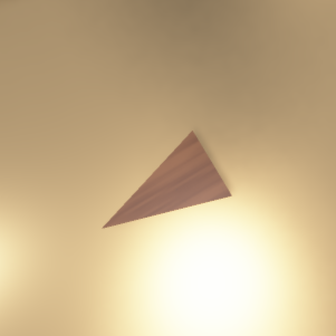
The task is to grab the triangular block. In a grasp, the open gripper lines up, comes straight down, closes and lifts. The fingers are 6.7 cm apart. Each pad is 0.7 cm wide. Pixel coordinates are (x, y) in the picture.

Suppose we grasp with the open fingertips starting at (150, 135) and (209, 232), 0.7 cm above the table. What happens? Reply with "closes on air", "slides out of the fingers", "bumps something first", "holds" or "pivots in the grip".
holds
